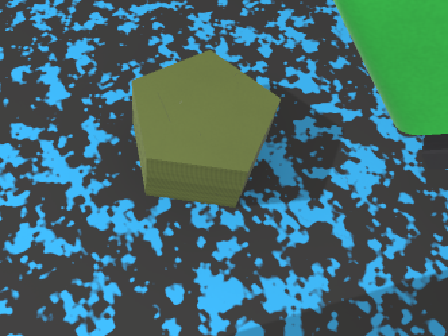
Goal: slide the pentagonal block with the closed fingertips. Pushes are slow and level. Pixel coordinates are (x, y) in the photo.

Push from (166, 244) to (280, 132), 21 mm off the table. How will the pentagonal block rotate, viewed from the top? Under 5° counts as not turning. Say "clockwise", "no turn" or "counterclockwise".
counterclockwise
